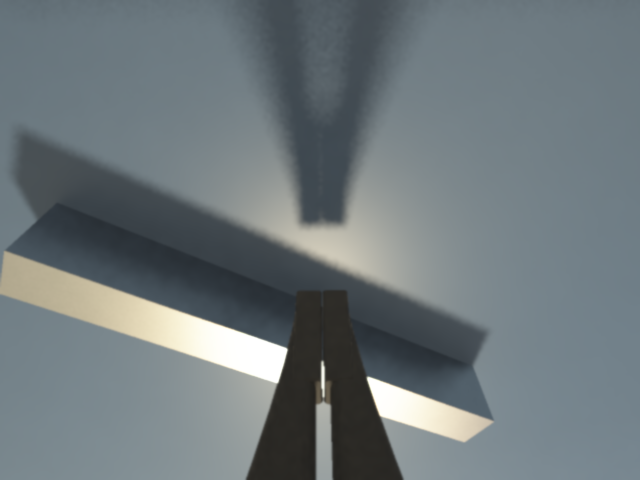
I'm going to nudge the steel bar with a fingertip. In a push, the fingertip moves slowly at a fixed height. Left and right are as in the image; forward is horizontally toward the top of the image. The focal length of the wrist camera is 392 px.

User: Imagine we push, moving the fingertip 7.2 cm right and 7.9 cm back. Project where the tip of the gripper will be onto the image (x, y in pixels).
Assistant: (496, 441)

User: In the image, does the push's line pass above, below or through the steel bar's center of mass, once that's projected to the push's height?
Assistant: Above it

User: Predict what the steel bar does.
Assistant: It slides, and turns clockwise by about 10° (seen from above).

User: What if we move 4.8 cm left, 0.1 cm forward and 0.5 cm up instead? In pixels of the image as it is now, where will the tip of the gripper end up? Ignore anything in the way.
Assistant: (152, 314)

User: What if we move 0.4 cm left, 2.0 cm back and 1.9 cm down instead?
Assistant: (309, 304)

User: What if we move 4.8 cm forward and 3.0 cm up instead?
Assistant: (324, 218)

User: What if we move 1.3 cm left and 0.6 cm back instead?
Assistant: (277, 316)

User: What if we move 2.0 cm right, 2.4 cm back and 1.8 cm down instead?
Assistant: (376, 315)

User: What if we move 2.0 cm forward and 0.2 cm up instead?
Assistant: (322, 252)

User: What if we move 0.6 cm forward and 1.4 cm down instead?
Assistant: (321, 258)
